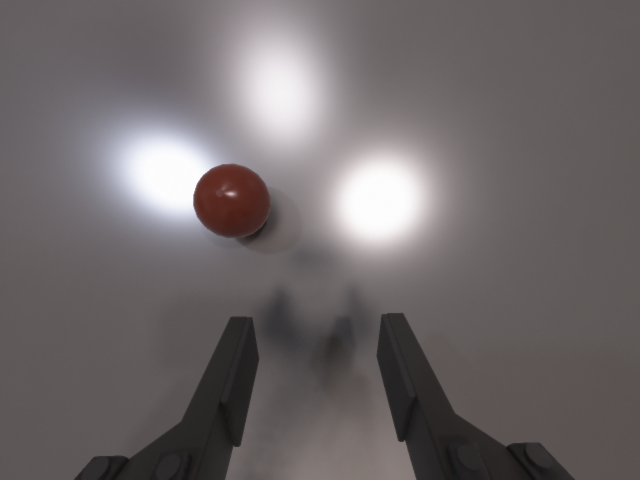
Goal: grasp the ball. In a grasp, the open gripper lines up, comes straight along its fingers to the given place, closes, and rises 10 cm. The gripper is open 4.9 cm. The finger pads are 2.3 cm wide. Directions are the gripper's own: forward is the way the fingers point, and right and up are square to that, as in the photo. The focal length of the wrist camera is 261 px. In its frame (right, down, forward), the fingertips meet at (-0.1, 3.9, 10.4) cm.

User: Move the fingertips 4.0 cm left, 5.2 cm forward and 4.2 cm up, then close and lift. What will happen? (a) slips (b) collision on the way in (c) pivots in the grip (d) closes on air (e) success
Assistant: e

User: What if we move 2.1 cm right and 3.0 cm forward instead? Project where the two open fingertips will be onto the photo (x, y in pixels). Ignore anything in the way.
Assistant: (310, 291) and (407, 288)

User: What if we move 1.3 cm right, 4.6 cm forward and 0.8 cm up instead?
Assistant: (295, 261) and (385, 259)
